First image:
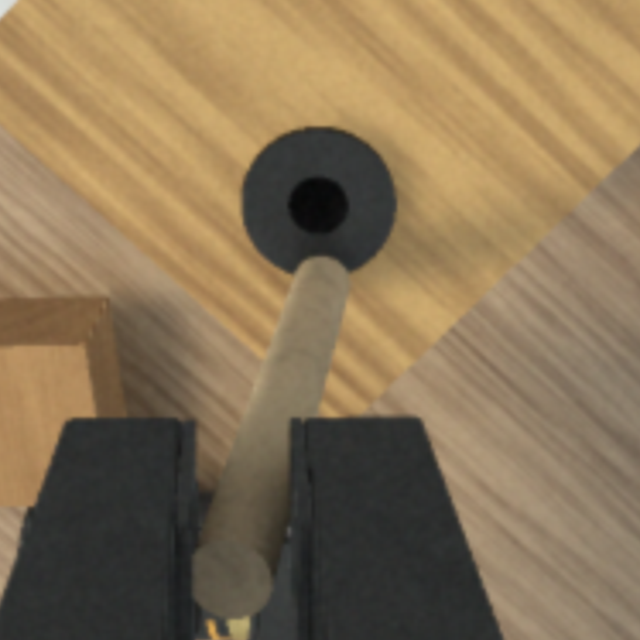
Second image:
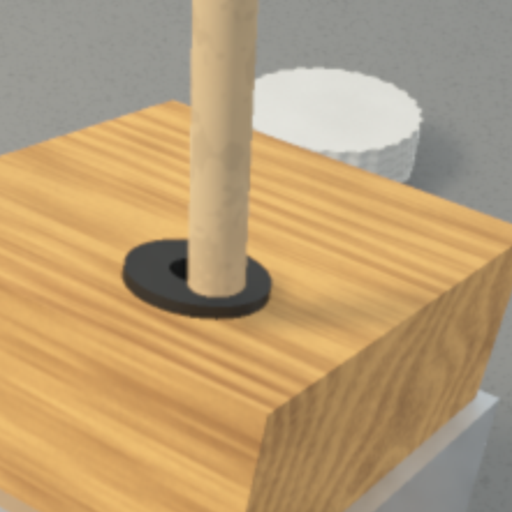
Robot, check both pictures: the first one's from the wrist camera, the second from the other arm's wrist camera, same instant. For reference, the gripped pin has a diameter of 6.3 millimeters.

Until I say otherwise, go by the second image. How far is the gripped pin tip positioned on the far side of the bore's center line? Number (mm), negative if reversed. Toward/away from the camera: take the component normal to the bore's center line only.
-7.8
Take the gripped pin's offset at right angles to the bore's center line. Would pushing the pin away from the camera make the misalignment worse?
No
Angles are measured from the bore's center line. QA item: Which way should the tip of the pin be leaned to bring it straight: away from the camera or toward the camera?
The tip should be leaned 2.2° toward the camera.
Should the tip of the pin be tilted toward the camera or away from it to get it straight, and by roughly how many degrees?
Toward the camera, 2.2°
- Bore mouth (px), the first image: [318, 205]
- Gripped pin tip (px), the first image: [322, 283]
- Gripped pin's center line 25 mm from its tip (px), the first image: [291, 381]
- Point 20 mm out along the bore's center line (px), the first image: [323, 270]
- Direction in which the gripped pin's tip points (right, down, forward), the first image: [0.18, -0.17, 0.97]
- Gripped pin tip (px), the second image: [216, 283]
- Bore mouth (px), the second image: [198, 271]
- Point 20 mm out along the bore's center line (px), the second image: [227, 103]
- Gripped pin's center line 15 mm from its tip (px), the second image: [220, 153]
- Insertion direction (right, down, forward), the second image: [-0.12, 0.81, 0.58]
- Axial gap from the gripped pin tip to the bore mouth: 2.6 mm
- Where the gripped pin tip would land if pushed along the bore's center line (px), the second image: [212, 304]
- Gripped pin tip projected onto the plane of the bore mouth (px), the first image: [321, 274]
